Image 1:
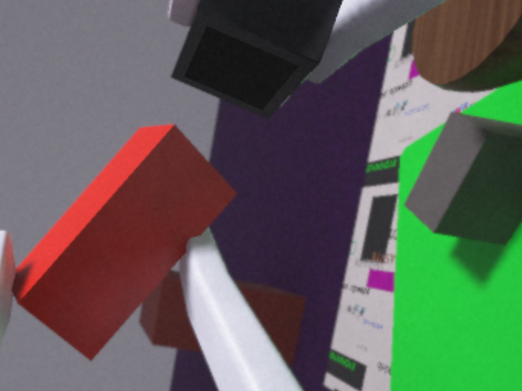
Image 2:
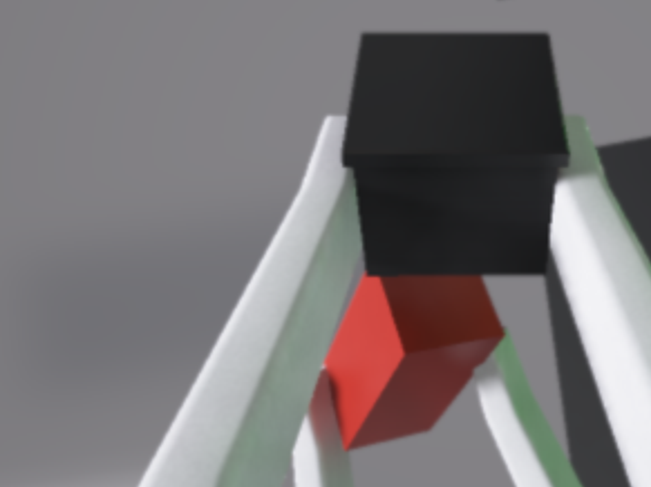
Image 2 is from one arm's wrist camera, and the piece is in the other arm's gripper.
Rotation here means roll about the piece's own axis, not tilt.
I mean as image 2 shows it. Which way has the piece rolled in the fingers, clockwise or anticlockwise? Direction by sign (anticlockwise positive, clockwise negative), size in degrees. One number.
+21
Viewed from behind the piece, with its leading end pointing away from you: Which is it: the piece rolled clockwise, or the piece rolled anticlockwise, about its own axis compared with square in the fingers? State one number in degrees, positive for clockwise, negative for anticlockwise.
+21
